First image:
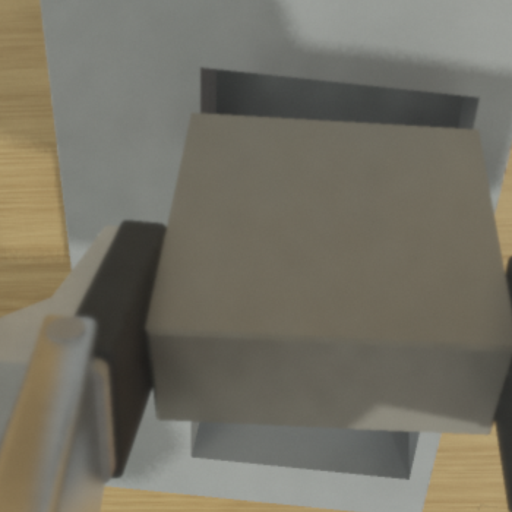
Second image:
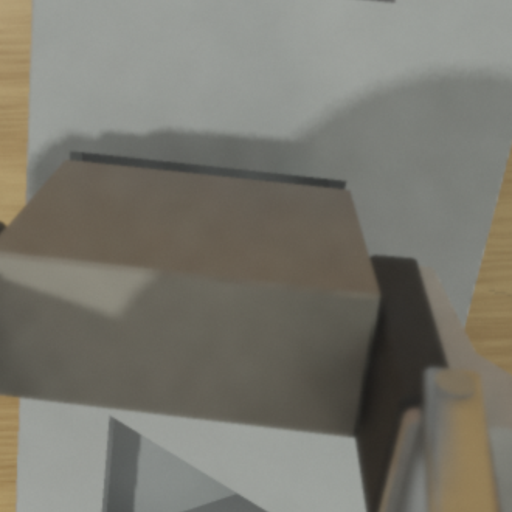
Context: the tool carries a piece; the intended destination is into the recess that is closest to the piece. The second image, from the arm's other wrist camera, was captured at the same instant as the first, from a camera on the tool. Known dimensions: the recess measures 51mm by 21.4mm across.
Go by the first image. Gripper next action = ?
Swing the piece's back end 3.3° to the left and 5.6° toward the viewer, pivoting on its leading end. Shift the piece 2 mm toward the viewer. Then guide it straight in.
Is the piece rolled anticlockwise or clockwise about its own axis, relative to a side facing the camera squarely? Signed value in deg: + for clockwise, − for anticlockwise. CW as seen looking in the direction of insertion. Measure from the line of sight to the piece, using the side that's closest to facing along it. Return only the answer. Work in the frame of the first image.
2.9
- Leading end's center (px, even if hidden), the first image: (332, 165)
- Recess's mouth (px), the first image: (335, 133)
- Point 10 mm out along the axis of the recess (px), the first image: (331, 161)
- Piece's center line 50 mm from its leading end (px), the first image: (328, 384)
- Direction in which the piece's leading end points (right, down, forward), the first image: [0.01, -0.69, 0.72]
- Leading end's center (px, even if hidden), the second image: (201, 229)
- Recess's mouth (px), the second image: (202, 219)
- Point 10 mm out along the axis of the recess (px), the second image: (201, 241)
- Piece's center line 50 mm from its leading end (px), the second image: (174, 345)
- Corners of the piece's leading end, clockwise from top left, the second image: (69, 162), (345, 192), (330, 294), (64, 264)
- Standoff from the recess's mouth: 9 mm
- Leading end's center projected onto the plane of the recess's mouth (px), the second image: (202, 210)
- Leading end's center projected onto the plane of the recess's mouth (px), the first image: (335, 141)
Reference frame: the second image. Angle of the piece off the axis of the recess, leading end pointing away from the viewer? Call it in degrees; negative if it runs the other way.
5.8
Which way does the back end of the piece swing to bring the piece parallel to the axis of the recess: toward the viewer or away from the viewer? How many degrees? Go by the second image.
Away, 5.8°
